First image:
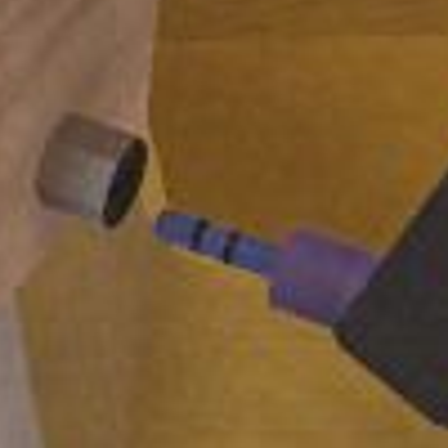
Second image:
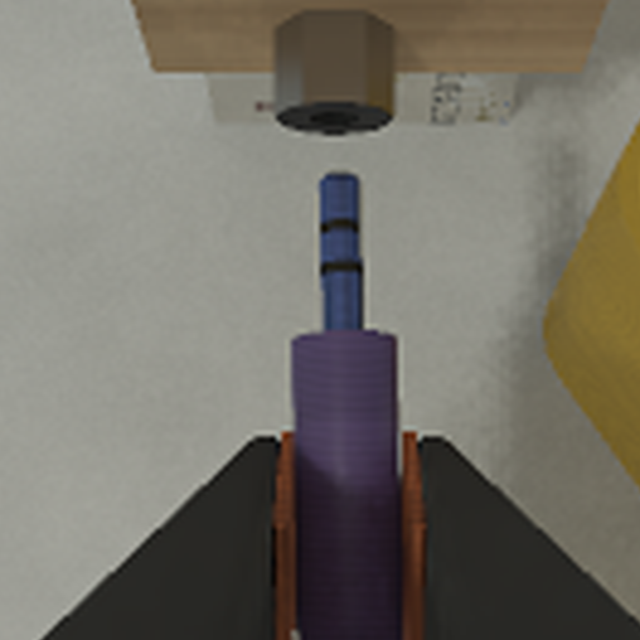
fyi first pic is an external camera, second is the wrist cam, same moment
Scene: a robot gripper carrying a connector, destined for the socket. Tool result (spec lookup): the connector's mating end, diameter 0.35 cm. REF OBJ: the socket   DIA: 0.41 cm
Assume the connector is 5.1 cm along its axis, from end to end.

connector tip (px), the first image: (159, 221)
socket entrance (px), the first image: (125, 183)
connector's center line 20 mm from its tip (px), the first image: (342, 287)
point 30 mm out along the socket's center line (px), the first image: (398, 286)
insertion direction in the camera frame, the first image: [-0.83, -0.33, 0.45]
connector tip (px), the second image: (339, 175)
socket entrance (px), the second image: (334, 118)
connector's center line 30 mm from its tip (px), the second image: (349, 534)
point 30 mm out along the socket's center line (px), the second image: (333, 481)
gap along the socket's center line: 3.9 mm
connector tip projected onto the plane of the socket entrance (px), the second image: (339, 130)
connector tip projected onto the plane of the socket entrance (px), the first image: (124, 208)

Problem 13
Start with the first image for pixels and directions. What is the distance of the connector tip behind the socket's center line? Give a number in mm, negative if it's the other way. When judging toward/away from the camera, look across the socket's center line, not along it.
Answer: +2.6

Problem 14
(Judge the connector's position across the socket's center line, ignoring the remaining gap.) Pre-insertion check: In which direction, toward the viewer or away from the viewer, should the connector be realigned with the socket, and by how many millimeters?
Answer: Toward the viewer, 2.6 mm

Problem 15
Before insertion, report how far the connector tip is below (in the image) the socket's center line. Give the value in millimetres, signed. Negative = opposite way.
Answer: +2.4

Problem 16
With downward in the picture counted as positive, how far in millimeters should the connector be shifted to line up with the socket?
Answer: -2.4 mm
